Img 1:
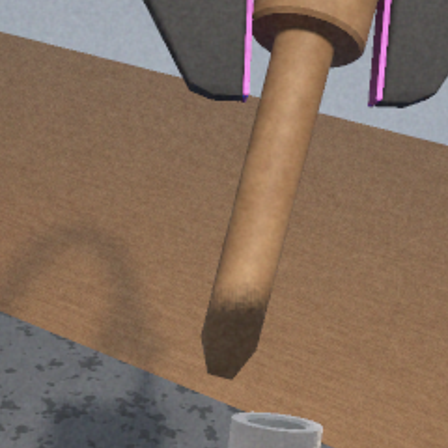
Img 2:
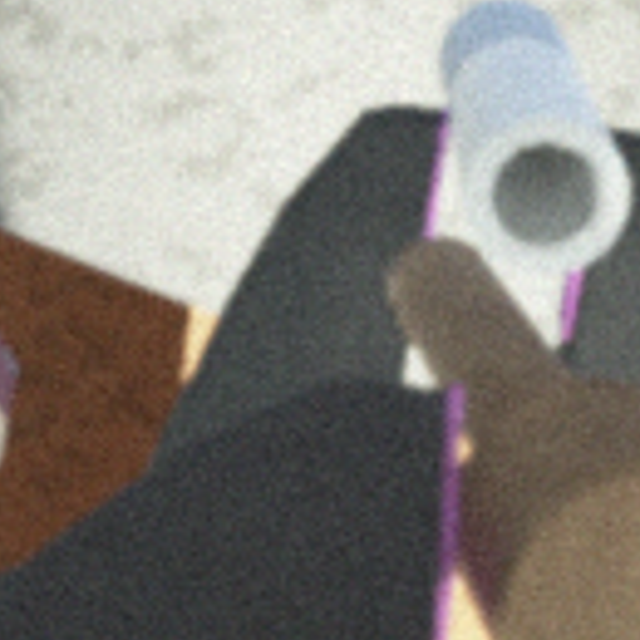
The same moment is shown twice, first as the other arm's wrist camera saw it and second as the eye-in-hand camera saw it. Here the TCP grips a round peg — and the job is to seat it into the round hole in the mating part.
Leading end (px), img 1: (219, 376)
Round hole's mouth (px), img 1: (277, 421)
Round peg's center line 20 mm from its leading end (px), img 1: (258, 225)
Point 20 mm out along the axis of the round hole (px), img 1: (296, 276)
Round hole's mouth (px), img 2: (545, 197)
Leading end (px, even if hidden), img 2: (428, 266)
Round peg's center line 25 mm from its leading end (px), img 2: (505, 386)
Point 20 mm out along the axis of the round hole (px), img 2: (575, 294)
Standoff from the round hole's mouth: 6.0 mm
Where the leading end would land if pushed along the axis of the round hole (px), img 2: (425, 238)
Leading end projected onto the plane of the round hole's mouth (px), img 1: (215, 421)
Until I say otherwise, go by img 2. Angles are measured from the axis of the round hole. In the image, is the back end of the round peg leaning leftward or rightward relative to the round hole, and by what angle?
Rightward, 9°
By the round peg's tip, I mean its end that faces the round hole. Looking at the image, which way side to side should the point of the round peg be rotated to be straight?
Right
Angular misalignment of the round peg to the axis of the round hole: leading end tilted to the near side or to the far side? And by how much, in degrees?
2° to the far side
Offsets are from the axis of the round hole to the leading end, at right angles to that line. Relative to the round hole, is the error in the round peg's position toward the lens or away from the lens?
Away from the lens
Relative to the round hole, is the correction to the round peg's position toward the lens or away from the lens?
Toward the lens
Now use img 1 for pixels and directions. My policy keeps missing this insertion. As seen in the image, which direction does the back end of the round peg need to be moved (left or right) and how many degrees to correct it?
Left, 8 degrees
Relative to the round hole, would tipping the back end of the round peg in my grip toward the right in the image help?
No
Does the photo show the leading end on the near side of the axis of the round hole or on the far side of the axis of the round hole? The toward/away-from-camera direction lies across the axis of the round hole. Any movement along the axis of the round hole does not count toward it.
Near side
